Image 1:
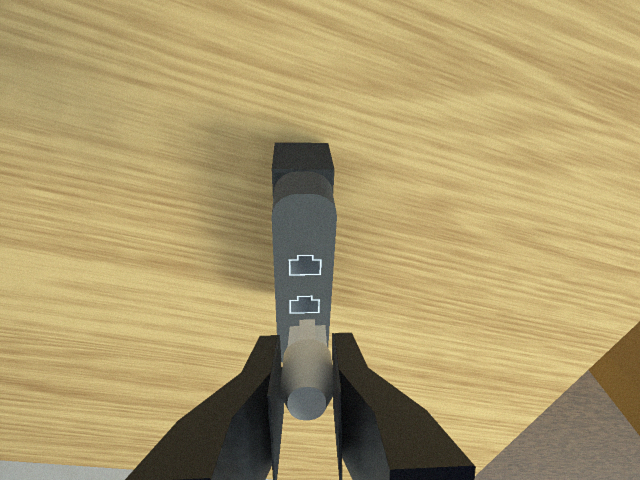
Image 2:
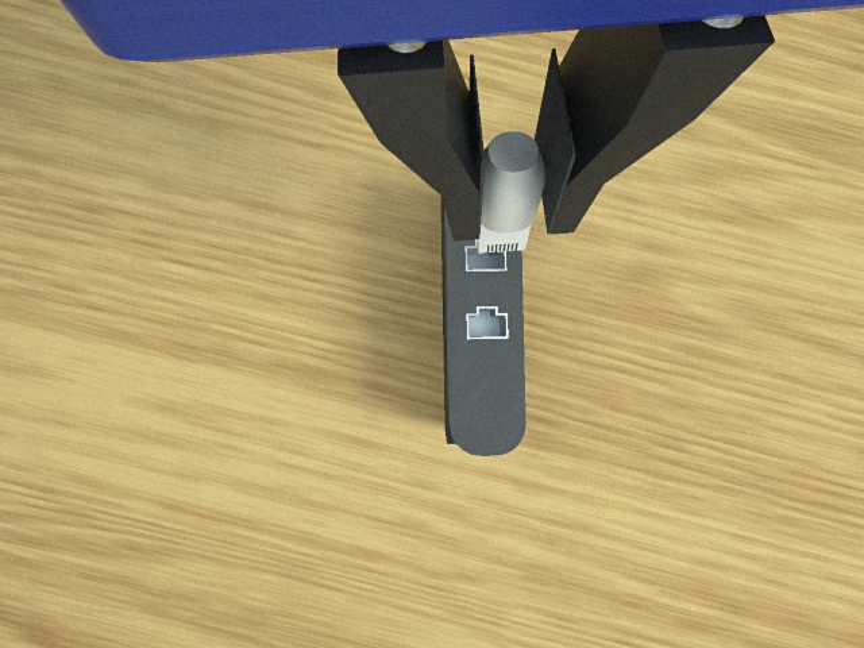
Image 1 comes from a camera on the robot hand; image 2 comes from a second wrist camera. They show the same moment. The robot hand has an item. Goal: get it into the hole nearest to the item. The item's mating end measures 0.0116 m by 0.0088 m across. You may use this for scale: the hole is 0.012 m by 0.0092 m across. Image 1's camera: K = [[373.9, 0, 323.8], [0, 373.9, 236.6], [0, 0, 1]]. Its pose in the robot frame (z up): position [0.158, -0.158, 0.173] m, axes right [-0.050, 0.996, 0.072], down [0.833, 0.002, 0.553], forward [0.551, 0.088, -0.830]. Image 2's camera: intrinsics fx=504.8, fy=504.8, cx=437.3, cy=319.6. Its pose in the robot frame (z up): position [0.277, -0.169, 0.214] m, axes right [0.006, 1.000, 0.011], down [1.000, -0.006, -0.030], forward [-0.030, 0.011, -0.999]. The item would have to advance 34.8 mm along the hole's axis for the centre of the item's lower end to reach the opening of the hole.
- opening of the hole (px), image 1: (305, 267)
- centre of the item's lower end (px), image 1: (307, 334)
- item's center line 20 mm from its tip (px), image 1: (307, 370)
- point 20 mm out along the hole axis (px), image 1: (306, 301)
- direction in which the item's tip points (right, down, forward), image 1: [-0.03, -0.25, 0.97]
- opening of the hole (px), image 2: (485, 258)
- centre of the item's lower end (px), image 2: (500, 240)
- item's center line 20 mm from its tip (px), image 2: (507, 193)
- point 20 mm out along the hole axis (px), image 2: (493, 247)
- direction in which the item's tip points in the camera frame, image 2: [0.04, 0.36, 0.93]
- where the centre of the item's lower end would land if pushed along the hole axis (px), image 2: (485, 260)
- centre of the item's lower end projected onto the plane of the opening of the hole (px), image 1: (304, 268)

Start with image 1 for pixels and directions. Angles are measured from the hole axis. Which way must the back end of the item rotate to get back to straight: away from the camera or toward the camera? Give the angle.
Away from the camera, 19°

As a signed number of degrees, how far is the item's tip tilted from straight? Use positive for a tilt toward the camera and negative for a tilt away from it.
-19°

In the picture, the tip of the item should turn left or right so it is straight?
left
